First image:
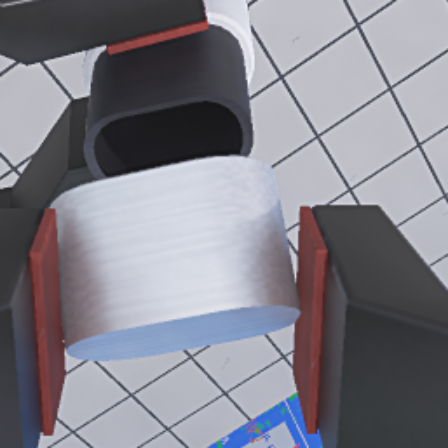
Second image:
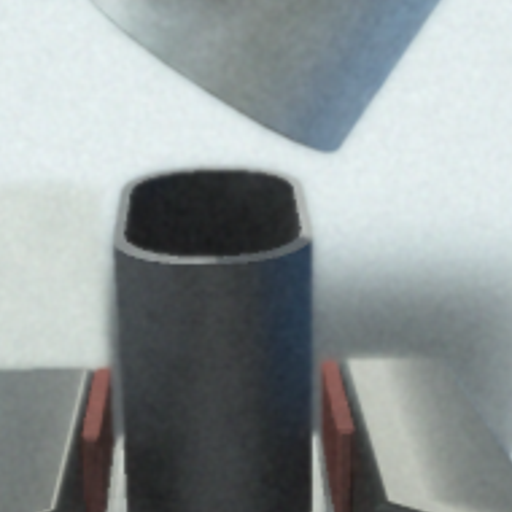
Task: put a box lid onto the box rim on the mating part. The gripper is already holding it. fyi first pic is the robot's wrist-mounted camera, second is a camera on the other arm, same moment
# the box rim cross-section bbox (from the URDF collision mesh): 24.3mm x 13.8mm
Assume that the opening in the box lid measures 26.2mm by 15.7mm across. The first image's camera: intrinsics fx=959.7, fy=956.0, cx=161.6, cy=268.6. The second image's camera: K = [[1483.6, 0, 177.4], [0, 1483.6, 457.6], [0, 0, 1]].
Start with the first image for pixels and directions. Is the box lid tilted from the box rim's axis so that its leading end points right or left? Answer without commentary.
left
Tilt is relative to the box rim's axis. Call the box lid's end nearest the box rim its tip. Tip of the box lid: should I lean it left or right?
Right.
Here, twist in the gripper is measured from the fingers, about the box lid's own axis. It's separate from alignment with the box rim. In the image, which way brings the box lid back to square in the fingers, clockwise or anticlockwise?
clockwise
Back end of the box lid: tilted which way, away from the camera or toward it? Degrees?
Away from the camera, 33°
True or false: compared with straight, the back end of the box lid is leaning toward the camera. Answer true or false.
false
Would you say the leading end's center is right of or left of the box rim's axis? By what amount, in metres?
left, 0.0009 m
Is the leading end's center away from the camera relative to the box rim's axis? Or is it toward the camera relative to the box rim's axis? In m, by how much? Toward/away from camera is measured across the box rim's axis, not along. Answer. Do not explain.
away, 0.0002 m
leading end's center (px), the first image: (161, 194)
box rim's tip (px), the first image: (168, 145)
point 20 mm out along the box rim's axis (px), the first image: (168, 233)
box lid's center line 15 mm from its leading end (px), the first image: (178, 302)
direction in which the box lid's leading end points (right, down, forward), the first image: [-0.14, -0.95, 0.27]
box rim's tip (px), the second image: (212, 209)
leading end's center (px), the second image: (208, 49)
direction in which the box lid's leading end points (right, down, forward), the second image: [-0.53, 0.76, 0.37]
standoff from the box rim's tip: 0.0114 m
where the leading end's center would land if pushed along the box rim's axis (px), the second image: (212, 212)
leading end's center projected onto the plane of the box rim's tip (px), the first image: (162, 146)
